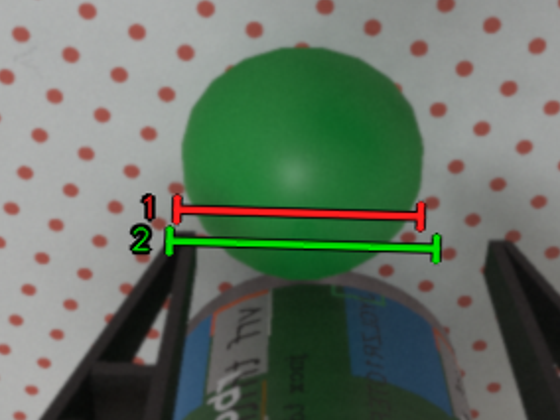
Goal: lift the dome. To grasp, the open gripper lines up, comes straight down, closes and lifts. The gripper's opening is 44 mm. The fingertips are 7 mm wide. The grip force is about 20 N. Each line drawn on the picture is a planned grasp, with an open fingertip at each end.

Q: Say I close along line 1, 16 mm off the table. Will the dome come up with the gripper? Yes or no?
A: No
